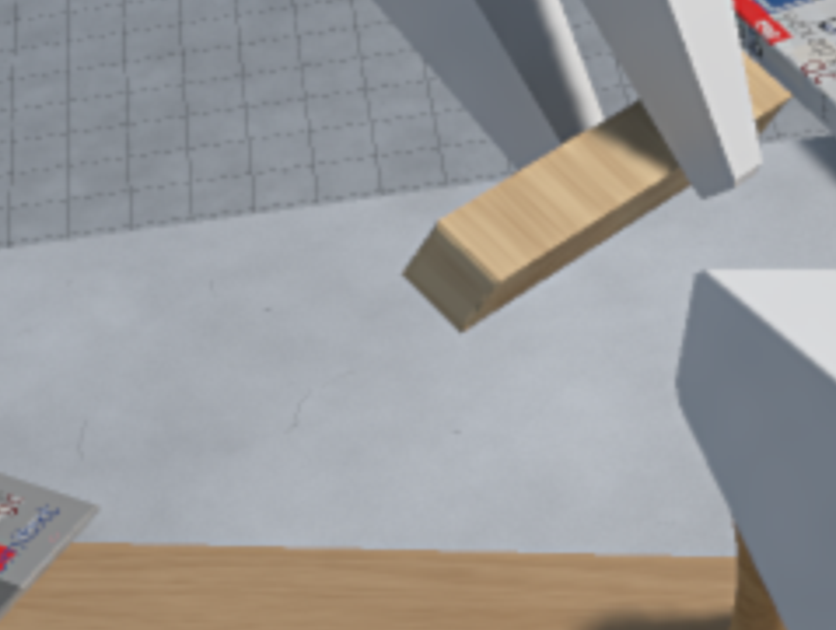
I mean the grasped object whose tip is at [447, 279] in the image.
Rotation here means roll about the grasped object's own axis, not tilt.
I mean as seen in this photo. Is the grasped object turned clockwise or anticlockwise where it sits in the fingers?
anticlockwise
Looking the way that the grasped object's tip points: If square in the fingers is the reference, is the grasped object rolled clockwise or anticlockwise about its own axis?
clockwise
